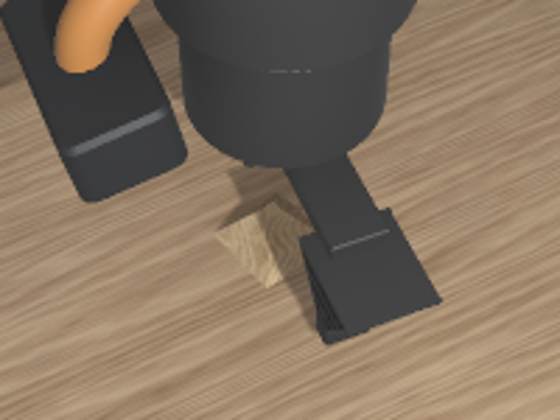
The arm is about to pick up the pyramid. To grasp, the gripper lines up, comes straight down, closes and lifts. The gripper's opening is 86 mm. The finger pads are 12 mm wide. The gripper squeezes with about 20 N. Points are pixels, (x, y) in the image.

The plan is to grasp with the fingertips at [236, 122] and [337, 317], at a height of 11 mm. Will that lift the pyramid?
No
